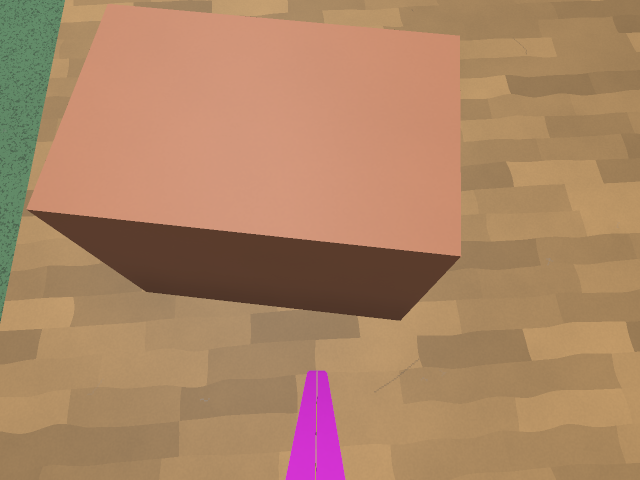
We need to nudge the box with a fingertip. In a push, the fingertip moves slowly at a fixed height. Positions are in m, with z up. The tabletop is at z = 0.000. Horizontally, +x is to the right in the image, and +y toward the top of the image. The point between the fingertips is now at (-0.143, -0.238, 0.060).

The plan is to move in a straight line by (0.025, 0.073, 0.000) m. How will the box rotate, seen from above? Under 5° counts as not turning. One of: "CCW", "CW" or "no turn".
CCW

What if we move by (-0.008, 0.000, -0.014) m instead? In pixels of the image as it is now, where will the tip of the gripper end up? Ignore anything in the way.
(285, 381)

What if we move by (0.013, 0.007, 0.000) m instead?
(371, 348)
